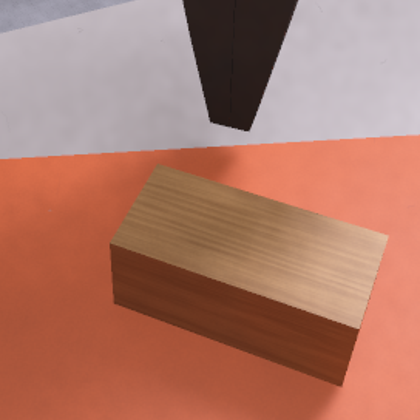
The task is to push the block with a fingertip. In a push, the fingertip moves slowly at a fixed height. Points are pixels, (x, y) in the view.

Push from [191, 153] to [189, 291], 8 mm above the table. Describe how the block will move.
It slides, and turns counterclockwise by about 35° (seen from above).
